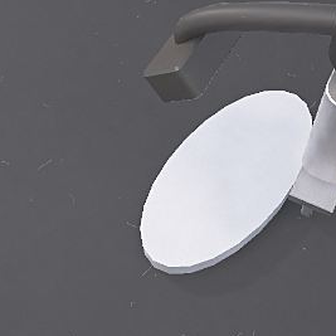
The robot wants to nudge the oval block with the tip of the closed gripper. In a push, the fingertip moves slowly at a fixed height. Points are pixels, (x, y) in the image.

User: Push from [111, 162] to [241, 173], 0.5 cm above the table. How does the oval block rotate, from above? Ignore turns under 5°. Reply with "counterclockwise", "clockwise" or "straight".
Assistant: straight
